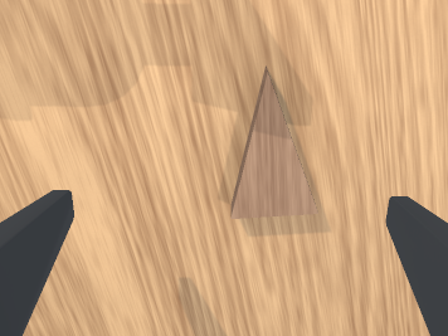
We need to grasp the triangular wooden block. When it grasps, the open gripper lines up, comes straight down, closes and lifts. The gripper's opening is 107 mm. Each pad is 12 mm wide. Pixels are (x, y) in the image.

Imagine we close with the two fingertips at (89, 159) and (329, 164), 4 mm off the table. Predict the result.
It's held firmly, and lifts cleanly.
